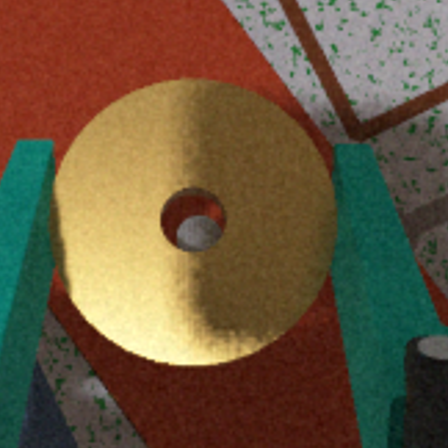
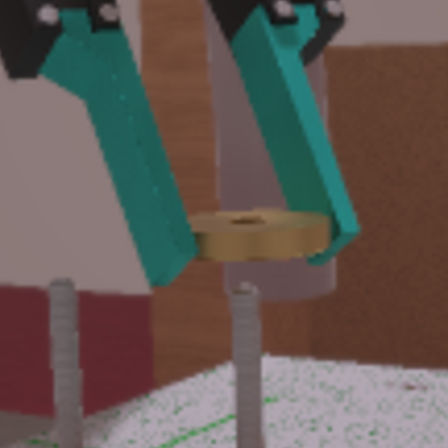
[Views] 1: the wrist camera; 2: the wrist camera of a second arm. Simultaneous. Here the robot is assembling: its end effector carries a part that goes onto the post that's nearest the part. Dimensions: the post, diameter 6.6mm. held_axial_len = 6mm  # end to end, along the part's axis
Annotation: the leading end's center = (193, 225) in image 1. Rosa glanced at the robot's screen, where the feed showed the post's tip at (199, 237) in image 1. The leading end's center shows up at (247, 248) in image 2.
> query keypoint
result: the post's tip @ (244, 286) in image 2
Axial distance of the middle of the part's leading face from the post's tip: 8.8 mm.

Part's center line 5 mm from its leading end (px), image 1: (193, 221)
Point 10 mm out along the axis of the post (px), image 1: (200, 228)
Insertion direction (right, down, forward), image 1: [-0.01, 0.16, 0.99]
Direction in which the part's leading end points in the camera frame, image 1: [-0.01, 0.16, 0.99]
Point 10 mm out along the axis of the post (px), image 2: (243, 243)
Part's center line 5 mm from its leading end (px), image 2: (247, 226)
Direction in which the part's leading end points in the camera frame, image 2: [0.03, 1.00, 0.02]
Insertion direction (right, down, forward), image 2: [0.03, 1.00, 0.02]
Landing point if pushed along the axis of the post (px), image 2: (249, 286)
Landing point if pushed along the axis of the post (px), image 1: (193, 233)
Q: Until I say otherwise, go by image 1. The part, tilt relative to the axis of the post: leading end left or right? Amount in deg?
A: 0 deg
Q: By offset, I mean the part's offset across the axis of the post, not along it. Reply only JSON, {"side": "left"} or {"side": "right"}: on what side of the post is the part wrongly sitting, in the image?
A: {"side": "left"}
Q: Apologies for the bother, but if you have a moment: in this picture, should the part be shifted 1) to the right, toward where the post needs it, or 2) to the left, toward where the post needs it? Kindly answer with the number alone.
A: 1
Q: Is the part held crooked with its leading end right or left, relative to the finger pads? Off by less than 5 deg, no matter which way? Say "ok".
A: ok
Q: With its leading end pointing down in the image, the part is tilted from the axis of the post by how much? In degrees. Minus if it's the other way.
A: 0
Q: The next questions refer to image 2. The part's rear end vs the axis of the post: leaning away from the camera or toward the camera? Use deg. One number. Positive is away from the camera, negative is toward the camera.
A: 0
